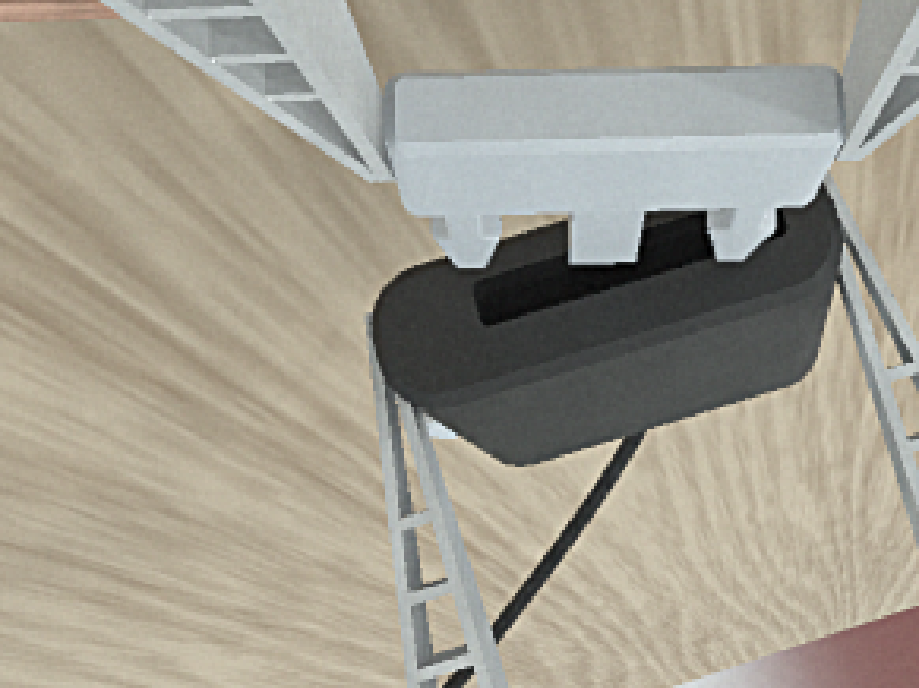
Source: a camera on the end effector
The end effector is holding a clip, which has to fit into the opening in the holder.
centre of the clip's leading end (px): (601, 243)
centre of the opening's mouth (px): (629, 258)
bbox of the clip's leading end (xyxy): [453, 218, 747, 268]
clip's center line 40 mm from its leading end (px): (618, 108)
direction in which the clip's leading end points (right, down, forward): [-0.07, 0.22, 0.97]

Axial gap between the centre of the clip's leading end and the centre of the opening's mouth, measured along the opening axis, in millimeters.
Can't tell exactly when looking along the axis: probably 0 to 12 mm. A look from the side would settle it.
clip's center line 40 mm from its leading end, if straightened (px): (556, 129)
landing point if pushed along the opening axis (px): (606, 255)

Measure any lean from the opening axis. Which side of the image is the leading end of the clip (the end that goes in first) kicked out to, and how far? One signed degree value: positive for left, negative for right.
8°

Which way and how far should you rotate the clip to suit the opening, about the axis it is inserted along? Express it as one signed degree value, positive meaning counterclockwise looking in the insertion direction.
+14°

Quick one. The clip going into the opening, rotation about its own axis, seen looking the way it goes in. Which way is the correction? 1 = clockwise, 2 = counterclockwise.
2

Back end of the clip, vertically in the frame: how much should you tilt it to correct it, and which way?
3°, down

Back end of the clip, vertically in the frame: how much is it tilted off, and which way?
3°, up
